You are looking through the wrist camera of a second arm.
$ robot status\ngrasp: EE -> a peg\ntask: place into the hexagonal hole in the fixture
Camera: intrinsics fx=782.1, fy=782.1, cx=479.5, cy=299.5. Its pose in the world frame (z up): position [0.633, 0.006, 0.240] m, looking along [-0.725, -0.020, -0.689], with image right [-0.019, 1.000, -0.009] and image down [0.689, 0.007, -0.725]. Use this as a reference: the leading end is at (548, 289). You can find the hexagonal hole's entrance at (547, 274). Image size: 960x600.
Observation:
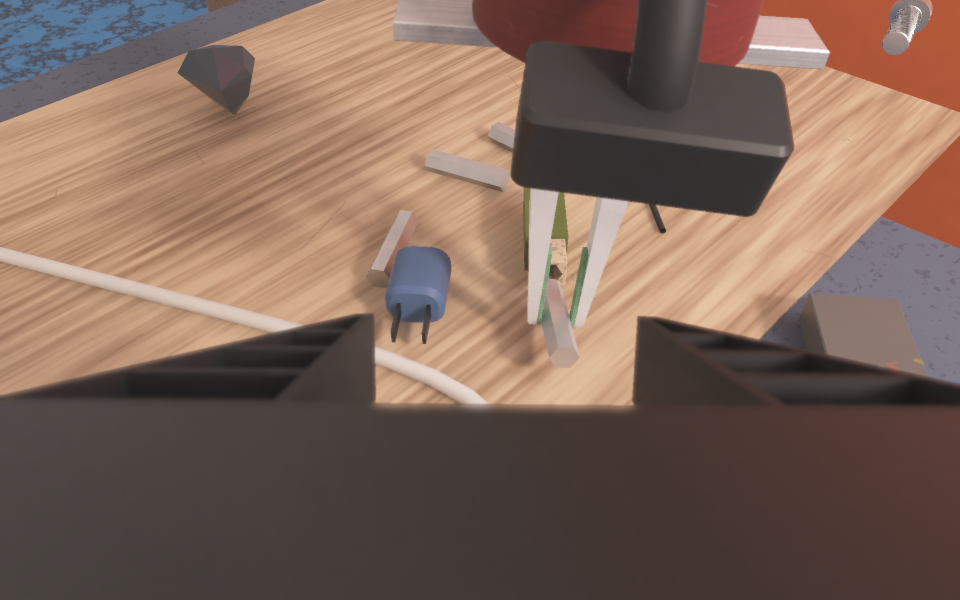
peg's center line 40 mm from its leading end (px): (562, 349)
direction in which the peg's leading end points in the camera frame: [-0.07, -0.60, 0.80]
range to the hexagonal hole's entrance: 34.5 cm

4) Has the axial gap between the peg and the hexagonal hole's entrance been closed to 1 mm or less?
no
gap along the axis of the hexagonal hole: 10.8 mm
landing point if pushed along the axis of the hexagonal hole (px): (547, 272)

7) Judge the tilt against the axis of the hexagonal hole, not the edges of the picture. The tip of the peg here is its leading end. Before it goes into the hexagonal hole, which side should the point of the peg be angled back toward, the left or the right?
It should be angled back toward the right.

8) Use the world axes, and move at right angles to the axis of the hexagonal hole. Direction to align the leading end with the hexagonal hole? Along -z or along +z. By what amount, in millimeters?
-z, 1.1 mm

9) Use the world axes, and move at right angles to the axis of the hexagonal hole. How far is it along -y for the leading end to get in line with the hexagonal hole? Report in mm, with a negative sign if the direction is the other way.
-0.2

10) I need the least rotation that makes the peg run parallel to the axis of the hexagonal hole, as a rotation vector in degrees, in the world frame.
[0, 7, -5]

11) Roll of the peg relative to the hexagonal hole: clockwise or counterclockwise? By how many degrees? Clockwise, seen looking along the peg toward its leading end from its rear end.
clockwise, 4 deg

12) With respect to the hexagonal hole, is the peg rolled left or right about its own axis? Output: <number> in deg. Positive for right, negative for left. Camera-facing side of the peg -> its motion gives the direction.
4

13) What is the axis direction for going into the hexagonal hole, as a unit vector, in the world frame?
[-1.00, 0.00, 0.00]

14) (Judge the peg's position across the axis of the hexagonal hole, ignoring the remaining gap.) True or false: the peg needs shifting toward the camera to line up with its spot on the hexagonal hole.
False

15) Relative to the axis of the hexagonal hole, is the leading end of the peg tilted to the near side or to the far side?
far side

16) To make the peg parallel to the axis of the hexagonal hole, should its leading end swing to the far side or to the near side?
near side
